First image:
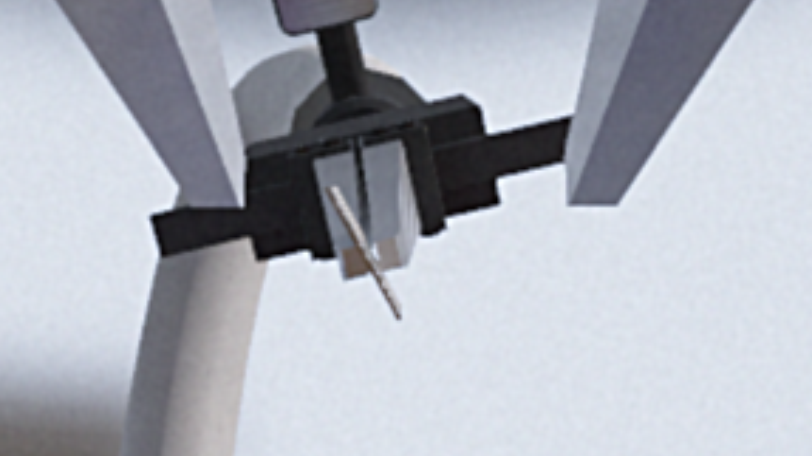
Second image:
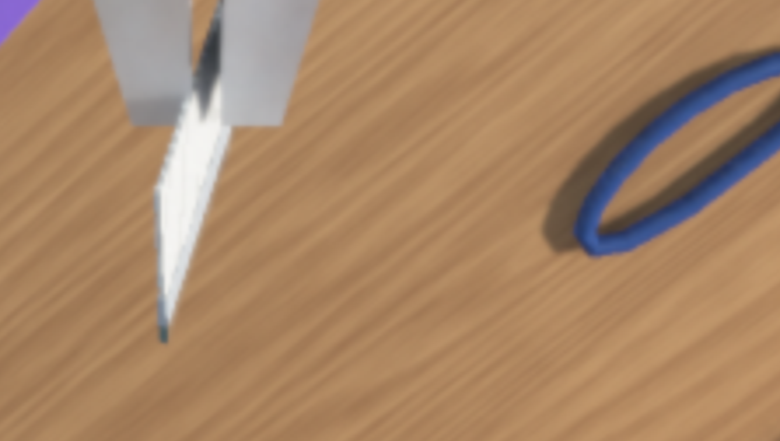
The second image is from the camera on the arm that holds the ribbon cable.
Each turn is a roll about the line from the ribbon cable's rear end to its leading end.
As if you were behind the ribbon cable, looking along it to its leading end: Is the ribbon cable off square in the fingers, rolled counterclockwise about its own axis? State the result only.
no

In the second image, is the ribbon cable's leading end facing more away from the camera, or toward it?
away
